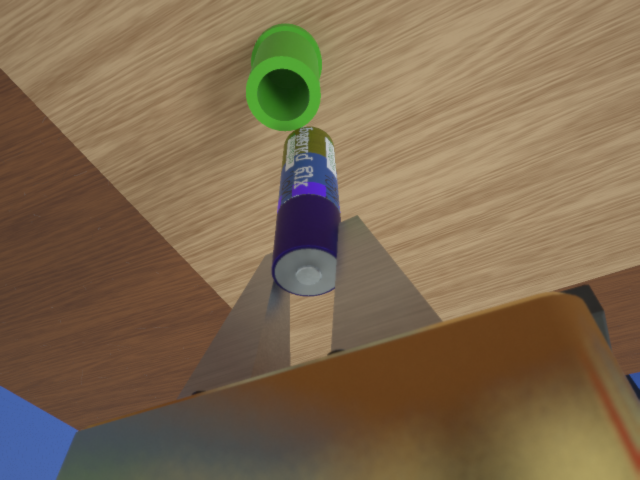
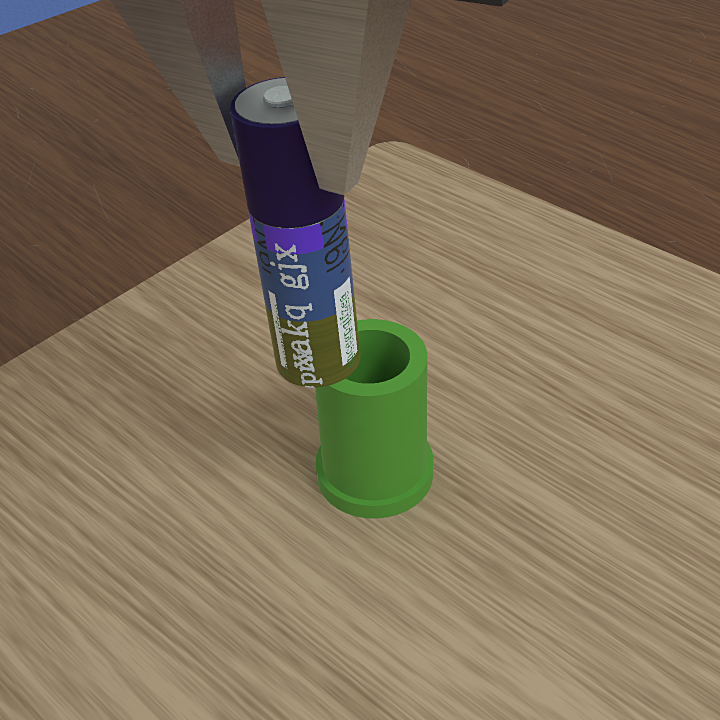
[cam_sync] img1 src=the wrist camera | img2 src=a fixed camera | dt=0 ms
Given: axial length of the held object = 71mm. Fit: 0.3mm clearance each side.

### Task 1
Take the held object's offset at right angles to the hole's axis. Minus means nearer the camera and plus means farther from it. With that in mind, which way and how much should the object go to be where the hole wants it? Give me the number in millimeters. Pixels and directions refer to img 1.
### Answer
-16.6 mm
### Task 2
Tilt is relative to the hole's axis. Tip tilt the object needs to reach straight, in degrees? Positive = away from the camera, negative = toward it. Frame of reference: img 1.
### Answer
+2.0°
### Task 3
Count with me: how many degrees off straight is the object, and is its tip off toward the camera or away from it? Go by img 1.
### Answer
2.0 degrees, toward the camera.
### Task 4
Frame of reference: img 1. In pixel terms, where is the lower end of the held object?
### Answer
(309, 149)
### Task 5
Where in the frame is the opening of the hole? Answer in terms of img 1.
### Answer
(283, 96)
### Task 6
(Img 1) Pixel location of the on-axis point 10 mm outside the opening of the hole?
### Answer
(282, 105)
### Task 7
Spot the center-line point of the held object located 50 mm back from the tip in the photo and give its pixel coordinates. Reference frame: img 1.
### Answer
(308, 227)
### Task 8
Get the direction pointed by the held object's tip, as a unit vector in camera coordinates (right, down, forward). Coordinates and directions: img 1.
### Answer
[-0.02, -0.67, 0.74]
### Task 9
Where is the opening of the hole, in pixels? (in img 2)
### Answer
(369, 355)
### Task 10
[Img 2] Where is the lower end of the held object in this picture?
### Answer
(318, 359)
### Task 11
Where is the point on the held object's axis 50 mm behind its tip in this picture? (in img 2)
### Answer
(293, 185)
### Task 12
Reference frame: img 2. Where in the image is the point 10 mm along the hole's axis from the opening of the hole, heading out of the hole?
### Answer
(368, 327)
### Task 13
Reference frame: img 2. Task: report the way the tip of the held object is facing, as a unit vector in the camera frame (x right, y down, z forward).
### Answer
[0.08, 0.74, 0.67]
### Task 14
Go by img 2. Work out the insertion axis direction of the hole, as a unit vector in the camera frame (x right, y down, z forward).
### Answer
[0.04, 0.74, 0.67]
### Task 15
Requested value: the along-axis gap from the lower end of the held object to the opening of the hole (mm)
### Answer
13.5 mm
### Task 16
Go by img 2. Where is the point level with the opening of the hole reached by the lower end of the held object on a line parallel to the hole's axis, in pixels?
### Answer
(321, 398)
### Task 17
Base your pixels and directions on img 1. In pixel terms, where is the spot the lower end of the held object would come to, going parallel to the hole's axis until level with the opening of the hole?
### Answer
(308, 135)
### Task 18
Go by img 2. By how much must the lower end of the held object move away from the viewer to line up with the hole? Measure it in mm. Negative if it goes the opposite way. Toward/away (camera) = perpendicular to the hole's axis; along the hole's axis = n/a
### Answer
15.1
